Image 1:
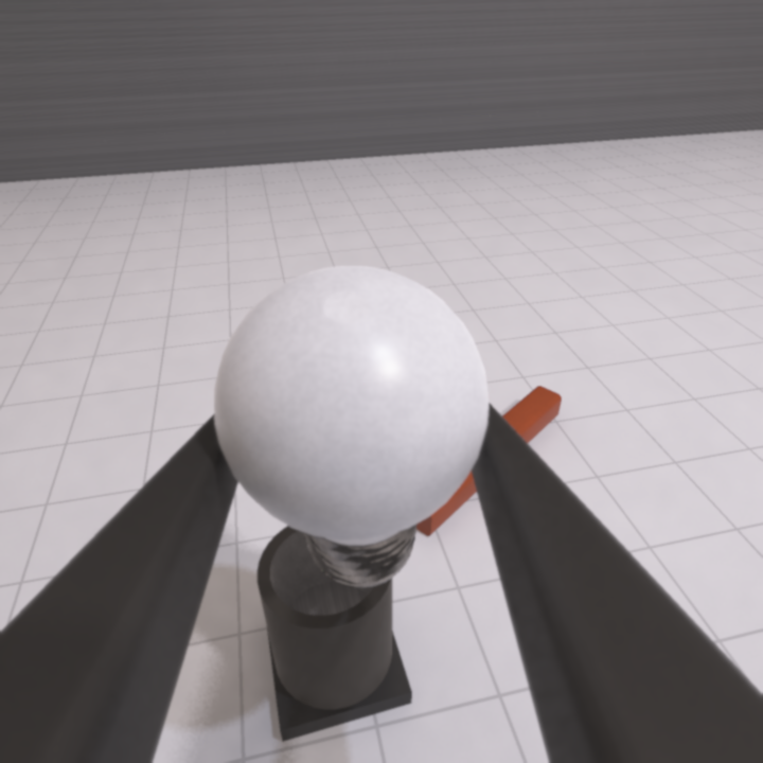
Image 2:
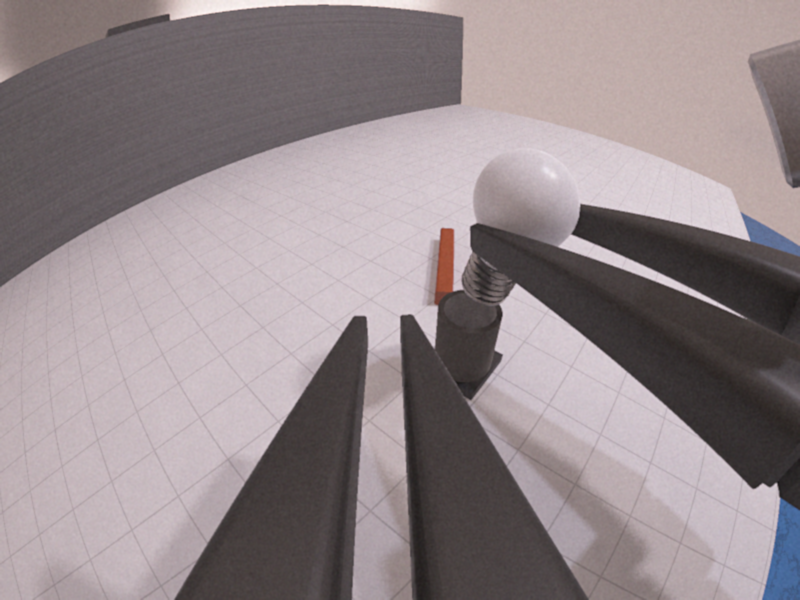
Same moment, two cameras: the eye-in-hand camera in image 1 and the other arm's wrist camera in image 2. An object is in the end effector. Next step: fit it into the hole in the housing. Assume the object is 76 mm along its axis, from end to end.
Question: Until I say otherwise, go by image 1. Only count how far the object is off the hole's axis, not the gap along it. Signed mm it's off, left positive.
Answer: -9.3 mm

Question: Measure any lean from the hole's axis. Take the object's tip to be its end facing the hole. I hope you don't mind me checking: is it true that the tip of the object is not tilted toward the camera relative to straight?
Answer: Yes

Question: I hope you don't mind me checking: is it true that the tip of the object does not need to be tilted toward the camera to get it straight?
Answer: No

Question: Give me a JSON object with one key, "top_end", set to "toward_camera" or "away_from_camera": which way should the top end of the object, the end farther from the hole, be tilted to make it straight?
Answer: {"top_end": "away_from_camera"}
